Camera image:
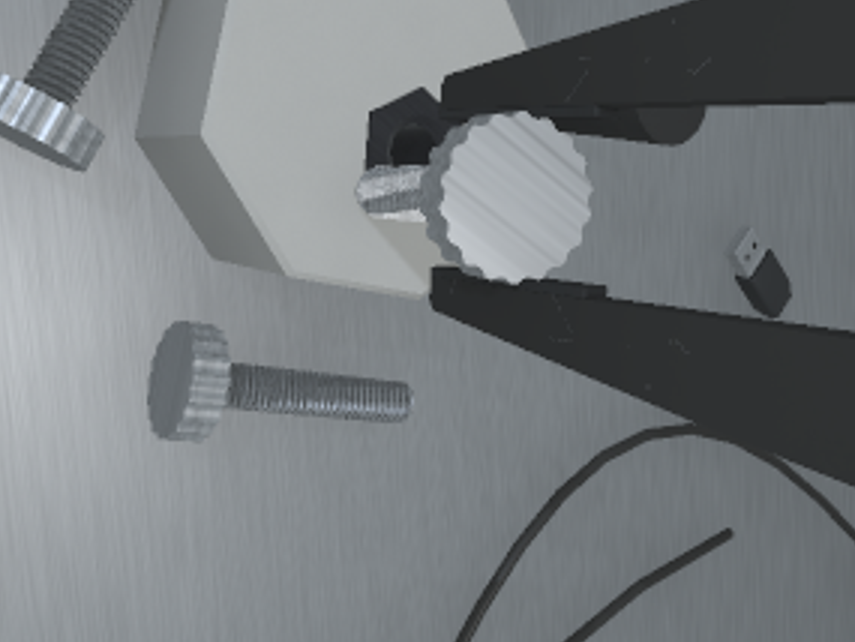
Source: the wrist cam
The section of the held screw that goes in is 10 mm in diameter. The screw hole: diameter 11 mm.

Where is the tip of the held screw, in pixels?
(379,192)

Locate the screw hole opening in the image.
(419,152)

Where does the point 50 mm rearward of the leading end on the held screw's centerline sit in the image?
(496,197)

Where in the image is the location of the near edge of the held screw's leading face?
(355,191)

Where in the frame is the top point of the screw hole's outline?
(419,124)

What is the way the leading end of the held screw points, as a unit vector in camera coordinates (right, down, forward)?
[-0.43, -0.07, 0.90]

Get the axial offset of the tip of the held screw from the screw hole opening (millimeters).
1 mm

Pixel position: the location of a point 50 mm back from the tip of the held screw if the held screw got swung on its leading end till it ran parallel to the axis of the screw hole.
(552,202)

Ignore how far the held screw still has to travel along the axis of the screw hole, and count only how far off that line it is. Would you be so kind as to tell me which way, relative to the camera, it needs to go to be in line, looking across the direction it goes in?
Away from the camera

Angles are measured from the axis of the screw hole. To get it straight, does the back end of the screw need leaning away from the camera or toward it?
Away from the camera

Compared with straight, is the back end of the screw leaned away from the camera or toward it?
Toward the camera
